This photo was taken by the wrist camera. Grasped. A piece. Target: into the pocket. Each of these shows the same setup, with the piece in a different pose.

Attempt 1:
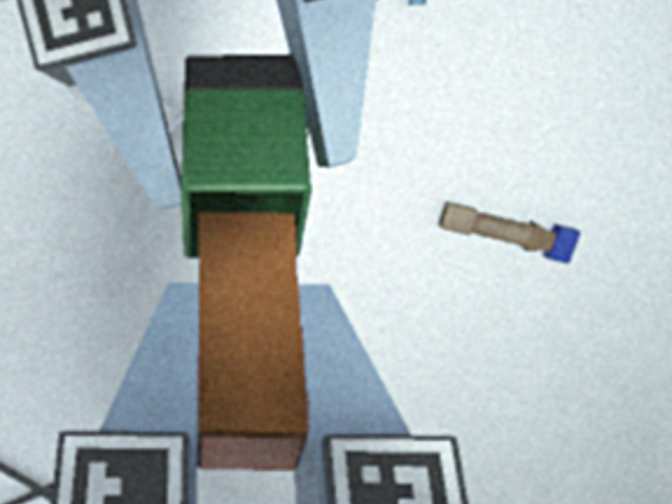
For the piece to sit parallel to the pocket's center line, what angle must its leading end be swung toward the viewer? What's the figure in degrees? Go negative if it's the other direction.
0
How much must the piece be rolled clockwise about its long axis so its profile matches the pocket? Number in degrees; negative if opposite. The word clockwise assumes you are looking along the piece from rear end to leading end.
0
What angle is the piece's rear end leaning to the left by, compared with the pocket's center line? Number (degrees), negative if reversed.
0
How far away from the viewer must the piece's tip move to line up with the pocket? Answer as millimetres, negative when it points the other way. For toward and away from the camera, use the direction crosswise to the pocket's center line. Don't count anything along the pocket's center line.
0.0
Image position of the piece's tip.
(244, 237)
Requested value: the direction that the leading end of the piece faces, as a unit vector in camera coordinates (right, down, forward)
[0.02, -0.84, 0.54]

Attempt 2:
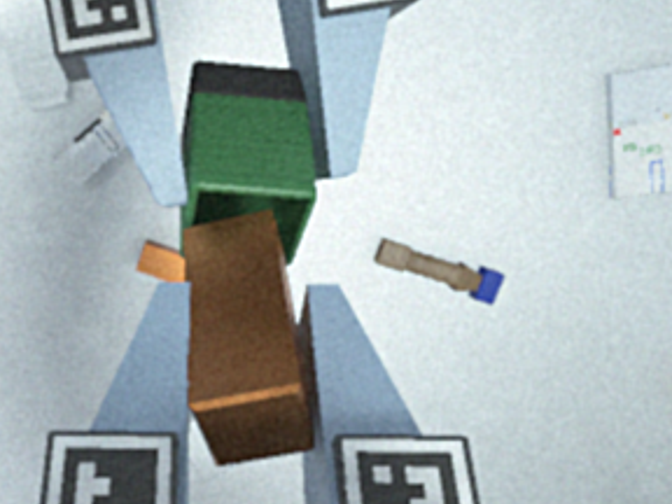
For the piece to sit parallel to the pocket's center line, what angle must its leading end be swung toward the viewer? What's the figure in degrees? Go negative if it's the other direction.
+12
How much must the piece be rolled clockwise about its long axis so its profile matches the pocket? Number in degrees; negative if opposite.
+22
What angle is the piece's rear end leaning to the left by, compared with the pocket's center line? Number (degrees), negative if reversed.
-3
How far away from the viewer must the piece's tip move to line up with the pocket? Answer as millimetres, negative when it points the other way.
-1.1
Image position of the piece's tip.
(236, 249)
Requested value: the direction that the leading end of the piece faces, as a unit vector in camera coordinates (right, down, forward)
[-0.02, -0.67, 0.74]
